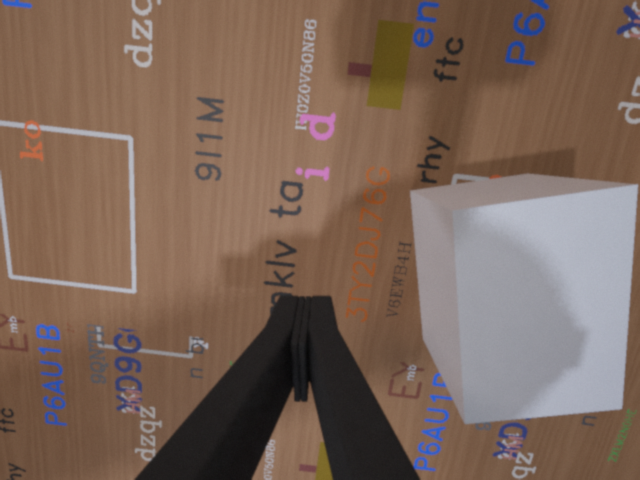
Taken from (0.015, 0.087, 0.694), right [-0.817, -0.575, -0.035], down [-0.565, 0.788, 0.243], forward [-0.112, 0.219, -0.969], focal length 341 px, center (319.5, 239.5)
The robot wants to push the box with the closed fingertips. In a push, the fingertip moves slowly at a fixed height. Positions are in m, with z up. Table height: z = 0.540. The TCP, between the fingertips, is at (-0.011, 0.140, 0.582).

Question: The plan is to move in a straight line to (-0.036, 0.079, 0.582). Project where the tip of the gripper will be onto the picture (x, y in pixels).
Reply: (473, 225)

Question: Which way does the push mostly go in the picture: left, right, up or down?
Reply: right

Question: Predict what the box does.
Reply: It slides, and turns clockwise by about 30° (seen from above).

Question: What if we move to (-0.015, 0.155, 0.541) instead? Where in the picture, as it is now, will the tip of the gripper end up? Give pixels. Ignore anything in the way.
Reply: (302, 309)

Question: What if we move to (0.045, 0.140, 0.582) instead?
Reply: (172, 234)
